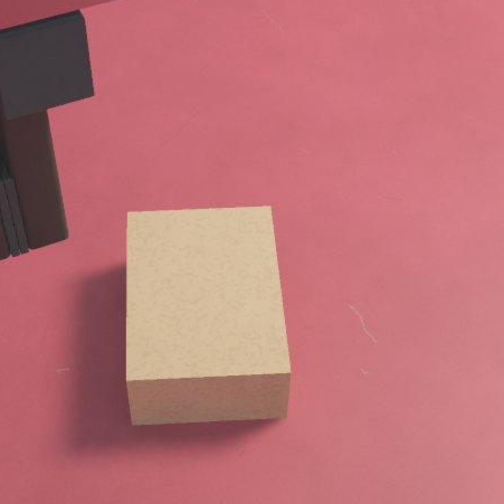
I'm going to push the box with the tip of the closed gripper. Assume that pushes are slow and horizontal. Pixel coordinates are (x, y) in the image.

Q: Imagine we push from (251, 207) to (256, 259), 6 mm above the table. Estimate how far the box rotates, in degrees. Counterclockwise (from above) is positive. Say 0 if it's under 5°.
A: -11
